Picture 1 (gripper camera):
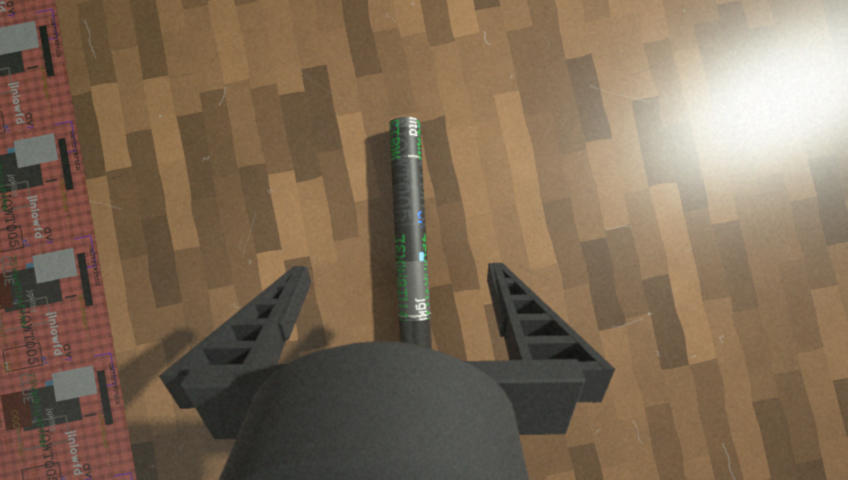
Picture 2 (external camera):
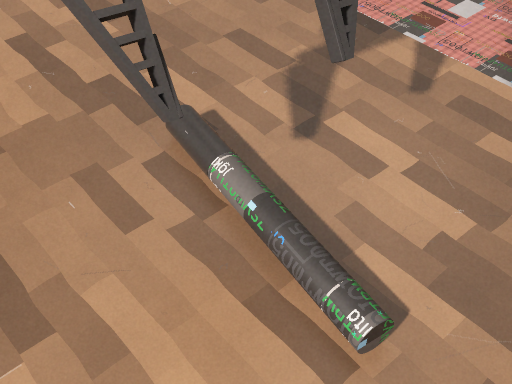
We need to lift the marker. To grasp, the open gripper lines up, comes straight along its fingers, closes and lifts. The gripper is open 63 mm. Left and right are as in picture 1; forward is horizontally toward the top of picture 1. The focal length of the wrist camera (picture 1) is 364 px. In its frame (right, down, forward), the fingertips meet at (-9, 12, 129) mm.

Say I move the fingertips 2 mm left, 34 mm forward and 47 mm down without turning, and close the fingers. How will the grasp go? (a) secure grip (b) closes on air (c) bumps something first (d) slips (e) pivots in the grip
d

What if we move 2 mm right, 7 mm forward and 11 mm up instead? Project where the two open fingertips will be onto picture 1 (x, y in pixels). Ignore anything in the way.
(305, 254) and (499, 250)

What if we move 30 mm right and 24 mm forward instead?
(393, 206) and (570, 203)

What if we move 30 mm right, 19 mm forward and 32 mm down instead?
(399, 227) and (542, 225)

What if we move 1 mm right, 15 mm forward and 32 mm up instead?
(277, 225) and (511, 220)

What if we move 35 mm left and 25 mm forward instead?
(211, 202) and (387, 199)

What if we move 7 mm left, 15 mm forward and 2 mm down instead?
(291, 233) and (465, 230)
